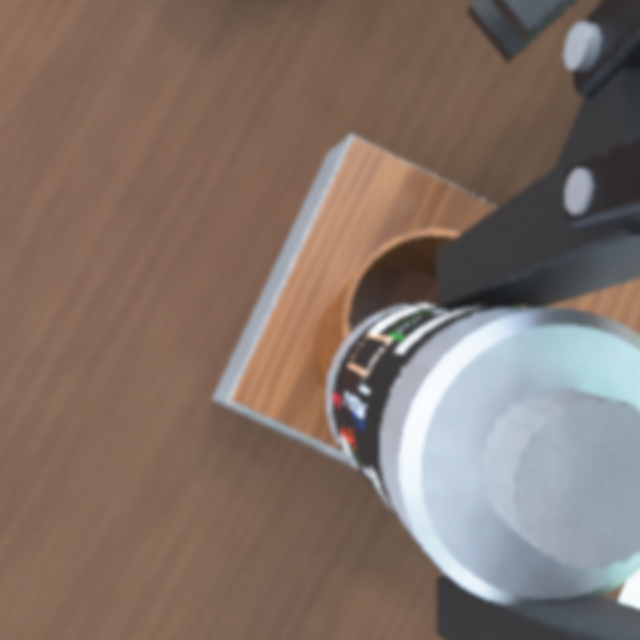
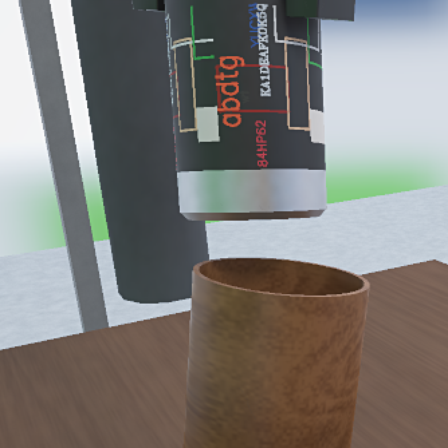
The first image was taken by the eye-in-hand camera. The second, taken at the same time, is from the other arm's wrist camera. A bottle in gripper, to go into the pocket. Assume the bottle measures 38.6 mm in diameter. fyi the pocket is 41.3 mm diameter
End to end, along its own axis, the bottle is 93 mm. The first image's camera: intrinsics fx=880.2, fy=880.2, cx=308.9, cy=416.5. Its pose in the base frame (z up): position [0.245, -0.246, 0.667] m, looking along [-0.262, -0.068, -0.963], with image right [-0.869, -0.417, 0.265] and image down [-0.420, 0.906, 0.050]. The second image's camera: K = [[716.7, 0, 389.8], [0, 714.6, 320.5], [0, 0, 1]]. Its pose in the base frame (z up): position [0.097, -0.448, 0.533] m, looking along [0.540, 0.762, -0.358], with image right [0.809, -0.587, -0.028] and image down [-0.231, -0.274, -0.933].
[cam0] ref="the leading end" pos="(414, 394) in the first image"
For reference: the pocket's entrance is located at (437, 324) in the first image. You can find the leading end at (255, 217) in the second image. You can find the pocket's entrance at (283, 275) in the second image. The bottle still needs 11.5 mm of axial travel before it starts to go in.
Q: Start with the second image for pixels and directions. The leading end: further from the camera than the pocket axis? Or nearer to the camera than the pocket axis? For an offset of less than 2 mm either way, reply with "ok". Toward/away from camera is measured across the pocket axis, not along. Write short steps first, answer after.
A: The second image: leading end at (255, 217), pocket at (283, 275)
The first image: leading end at (414, 394), pocket at (437, 324)
Let g be the gap along the axis, d the offset away from the second image's camera, and s the offset to the right in the second image
s ≈ -8.3 mm
In the second image it looks 14.6 mm out along the axis: 0.98 g + 0.21 d = 14.6
In the first image it looks -11.5 mm out along the axis: 0.27 g - 0.95 d - 0.15 s = -11.5
Solving: g = 11.3 mm, d = 16.6 mm
Answer: further
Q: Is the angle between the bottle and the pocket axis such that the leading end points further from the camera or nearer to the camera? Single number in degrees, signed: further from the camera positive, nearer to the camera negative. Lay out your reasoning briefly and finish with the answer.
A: If it were straight, the bottle would be seen about 82° from end-on
It's seen about 88° from end-on
Its back end leans 88 - 82 = 6° further from the camera, so its leading end points nearer to the camera
Answer: -6
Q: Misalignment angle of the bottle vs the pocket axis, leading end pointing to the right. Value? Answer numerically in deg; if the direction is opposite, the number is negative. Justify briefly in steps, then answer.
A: Leading end at (255, 217)
50 mm back along its center line: (244, 20)
If it were straight, that would be at (270, 19)
The difference has a component of 26.1 px to the left
At about 4.05 px/mm, that's 26.1 / 4.05 = 6.4 mm
Its back end leans asin(6.4 / 50) = 7° that way, so its leading end points to the right
Answer: 7
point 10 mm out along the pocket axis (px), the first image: (449, 318)
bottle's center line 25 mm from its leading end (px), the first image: (443, 409)
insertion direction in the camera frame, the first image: [-0.10, 0.03, 0.99]
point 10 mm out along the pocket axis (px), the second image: (286, 235)
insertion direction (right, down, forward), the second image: [-0.12, 0.96, 0.25]
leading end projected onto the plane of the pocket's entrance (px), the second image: (252, 259)
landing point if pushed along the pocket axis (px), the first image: (402, 397)
